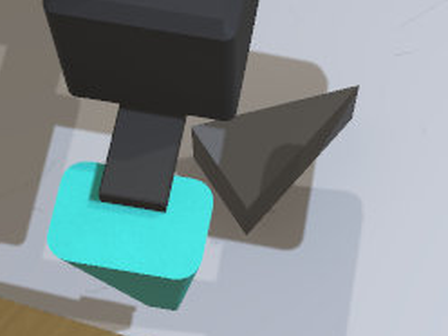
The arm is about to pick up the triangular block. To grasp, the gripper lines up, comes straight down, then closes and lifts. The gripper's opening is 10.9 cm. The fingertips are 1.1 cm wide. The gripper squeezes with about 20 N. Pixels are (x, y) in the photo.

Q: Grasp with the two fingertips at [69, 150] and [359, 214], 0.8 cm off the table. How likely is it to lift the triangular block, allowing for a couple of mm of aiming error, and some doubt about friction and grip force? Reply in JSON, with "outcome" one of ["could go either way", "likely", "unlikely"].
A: {"outcome": "could go either way"}
